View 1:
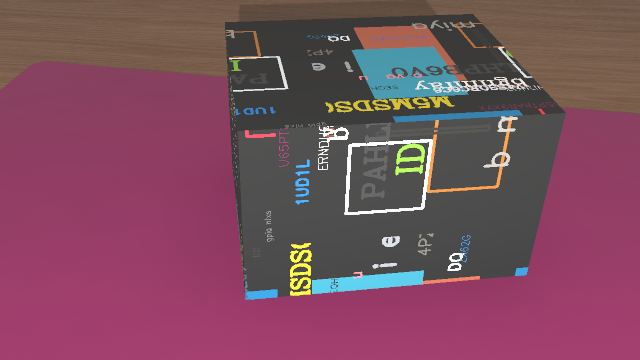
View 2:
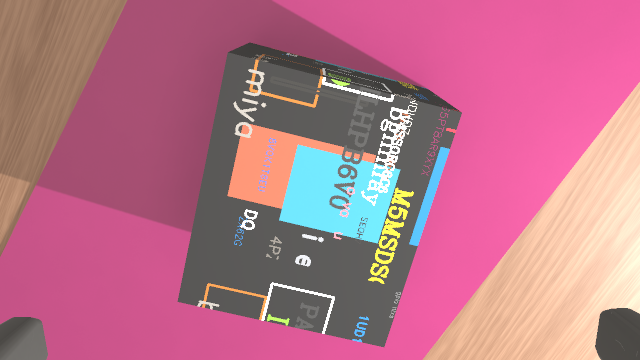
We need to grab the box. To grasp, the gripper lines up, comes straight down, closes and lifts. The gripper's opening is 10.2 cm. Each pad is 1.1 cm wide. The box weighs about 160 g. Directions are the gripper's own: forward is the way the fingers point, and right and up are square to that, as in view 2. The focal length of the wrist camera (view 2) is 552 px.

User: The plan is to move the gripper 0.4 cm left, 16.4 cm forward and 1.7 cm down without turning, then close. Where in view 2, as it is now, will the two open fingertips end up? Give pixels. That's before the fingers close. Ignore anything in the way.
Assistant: (203, 175) and (416, 172)

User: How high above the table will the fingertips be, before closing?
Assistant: 1.9 cm

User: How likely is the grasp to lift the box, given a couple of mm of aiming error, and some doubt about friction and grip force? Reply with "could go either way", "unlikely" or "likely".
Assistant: likely
